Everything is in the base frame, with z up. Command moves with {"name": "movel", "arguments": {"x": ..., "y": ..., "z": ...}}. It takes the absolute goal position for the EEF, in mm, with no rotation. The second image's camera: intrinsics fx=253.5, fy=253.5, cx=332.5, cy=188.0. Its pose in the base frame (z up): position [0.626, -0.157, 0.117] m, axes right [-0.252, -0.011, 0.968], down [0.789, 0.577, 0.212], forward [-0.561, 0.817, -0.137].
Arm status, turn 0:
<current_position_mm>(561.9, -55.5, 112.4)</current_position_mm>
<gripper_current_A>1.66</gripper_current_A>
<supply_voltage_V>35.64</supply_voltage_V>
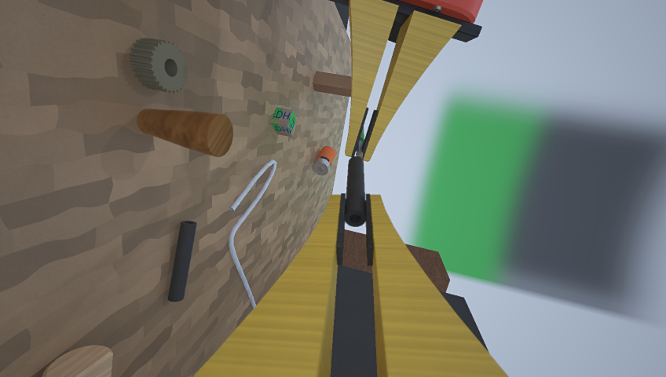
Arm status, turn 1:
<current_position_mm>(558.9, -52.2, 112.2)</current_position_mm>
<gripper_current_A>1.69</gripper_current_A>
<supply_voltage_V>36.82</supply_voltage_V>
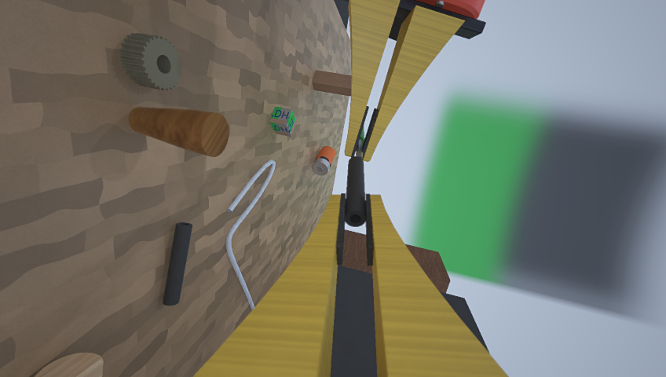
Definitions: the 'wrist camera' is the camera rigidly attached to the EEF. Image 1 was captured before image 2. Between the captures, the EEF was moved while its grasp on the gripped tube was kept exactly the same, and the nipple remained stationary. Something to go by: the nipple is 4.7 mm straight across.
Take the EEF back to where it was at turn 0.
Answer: {"name": "movel", "arguments": {"x": 561.9, "y": -55.5, "z": 112.4}}
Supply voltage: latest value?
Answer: 36.82 V
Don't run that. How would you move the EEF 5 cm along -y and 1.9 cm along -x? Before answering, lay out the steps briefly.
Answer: Now at (558.9, -52.2, 112.2)
Move by (-19.0, -50.0, 0.0)
x: 558.9 - 19.0 = 539.9
y: -52.2 - 50.0 = -102.2
z: 112.2 + 0.0 = 112.2
So: {"name": "movel", "arguments": {"x": 539.9, "y": -102.2, "z": 112.2}}
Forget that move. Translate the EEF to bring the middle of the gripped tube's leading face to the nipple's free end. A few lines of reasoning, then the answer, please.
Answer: Now at (558.9, -52.2, 112.2)
Move by (-6.5, 2.3, 1.1)
x: 558.9 - 6.5 = 552.4
y: -52.2 + 2.3 = -49.9
z: 112.2 + 1.1 = 113.3
So: {"name": "movel", "arguments": {"x": 552.4, "y": -49.9, "z": 113.3}}
